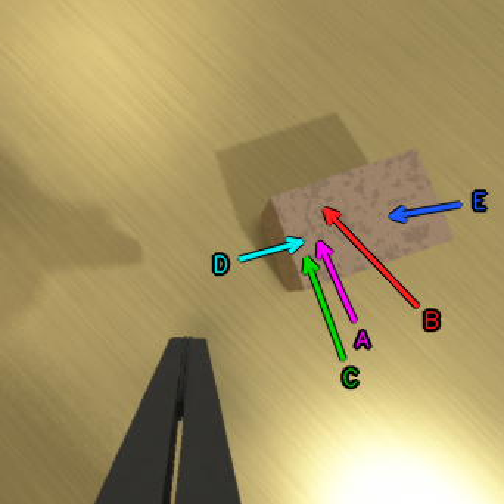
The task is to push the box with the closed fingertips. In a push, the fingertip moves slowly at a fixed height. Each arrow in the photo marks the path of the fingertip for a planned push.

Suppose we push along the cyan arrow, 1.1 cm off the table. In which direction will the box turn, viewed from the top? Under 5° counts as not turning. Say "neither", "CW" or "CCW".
neither
